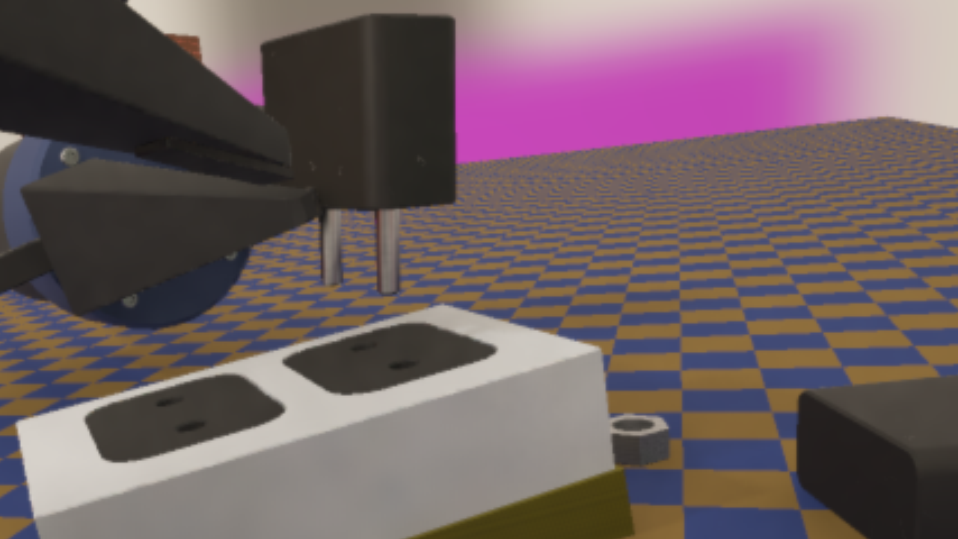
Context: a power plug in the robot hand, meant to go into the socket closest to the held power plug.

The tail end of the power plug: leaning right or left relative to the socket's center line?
Right
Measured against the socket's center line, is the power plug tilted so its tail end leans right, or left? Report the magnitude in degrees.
Right, 8.3°
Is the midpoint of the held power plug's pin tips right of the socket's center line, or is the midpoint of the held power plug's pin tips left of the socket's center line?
Left
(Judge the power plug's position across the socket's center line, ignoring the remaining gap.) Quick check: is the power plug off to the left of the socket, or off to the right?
It's off to the left.
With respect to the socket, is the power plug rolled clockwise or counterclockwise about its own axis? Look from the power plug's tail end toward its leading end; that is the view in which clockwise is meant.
Counterclockwise
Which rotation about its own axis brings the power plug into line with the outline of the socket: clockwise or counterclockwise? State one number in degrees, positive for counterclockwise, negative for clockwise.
-12.6
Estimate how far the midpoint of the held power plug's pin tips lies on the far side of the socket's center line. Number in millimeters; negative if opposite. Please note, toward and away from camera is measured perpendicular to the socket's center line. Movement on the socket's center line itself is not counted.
5.8
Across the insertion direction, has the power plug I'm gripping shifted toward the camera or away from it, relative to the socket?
It has shifted away from the camera.
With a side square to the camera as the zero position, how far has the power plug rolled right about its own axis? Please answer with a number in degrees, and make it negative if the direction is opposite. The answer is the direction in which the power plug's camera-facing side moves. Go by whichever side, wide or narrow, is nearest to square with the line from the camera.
34.5
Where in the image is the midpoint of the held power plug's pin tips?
[359, 289]
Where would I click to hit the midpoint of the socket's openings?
[383, 354]
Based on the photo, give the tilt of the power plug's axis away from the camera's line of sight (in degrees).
82.2°
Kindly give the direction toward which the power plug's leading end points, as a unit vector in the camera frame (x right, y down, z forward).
[0.05, 0.97, 0.23]
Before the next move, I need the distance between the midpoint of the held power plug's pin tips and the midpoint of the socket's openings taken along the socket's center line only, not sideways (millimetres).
12.2 mm
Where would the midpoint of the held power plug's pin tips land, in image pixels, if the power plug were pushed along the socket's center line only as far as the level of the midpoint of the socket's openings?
[370, 349]
